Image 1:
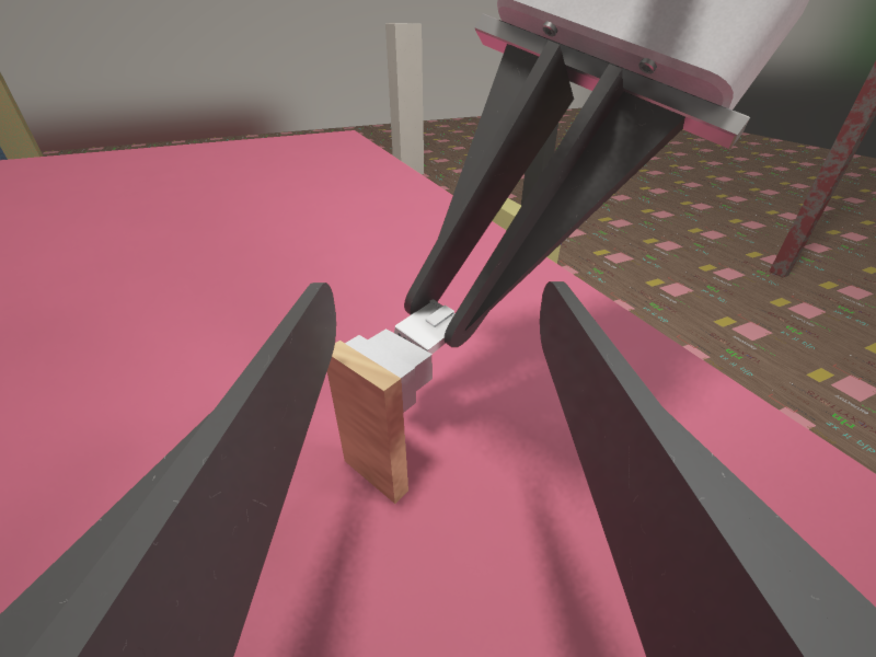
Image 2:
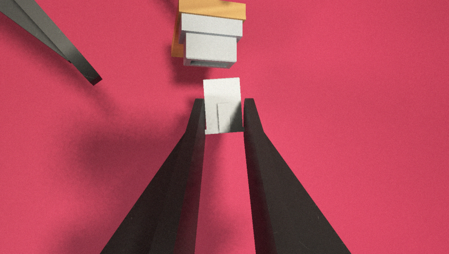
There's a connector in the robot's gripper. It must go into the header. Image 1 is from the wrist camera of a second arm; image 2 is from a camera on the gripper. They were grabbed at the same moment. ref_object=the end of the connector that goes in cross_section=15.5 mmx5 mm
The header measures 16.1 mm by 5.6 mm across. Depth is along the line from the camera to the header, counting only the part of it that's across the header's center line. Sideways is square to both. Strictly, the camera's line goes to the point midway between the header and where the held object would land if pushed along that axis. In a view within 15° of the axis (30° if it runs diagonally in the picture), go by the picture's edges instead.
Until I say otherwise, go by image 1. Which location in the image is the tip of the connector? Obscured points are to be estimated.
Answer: [410, 342]

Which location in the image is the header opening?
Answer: [409, 353]

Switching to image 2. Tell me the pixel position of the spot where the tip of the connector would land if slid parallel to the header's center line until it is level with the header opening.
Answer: [221, 66]

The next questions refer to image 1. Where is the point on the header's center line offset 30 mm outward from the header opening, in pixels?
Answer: [464, 315]

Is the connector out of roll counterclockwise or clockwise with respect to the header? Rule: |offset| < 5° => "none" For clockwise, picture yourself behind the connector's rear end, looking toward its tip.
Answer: Counterclockwise

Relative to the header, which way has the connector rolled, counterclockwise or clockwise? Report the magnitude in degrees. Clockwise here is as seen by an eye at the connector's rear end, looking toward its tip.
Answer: 13° counterclockwise

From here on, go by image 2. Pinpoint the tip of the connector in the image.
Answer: [221, 79]

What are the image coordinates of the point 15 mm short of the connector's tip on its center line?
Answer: [223, 113]

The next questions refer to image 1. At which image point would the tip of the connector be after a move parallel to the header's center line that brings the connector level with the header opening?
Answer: [398, 350]

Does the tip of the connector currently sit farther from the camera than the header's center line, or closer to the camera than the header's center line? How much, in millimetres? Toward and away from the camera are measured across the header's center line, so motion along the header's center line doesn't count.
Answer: 5.1 mm farther

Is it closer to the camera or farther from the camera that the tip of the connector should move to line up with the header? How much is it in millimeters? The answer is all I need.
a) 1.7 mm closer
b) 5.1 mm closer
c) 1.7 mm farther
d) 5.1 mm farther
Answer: b

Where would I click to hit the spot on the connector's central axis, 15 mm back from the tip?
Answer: [435, 324]

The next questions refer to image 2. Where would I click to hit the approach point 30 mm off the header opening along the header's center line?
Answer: [209, 134]

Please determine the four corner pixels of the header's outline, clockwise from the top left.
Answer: [191, 60], [229, 63], [226, 67], [189, 64]

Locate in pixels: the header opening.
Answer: [209, 63]

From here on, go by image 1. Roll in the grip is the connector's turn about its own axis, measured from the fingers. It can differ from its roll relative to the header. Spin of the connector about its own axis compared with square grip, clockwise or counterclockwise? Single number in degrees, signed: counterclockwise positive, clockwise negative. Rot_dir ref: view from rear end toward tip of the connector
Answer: -1

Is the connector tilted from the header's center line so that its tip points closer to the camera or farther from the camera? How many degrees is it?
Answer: 4° closer

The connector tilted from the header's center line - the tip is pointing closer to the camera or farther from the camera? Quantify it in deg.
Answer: 4° closer

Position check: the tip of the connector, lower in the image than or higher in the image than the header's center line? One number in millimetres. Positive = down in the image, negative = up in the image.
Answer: -2.9

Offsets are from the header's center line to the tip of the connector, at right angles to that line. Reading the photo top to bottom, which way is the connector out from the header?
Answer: Toward the top

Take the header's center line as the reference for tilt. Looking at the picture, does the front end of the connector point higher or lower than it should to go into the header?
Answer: lower

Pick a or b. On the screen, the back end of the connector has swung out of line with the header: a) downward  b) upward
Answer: b

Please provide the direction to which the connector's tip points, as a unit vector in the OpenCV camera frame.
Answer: [-0.59, 0.44, -0.68]
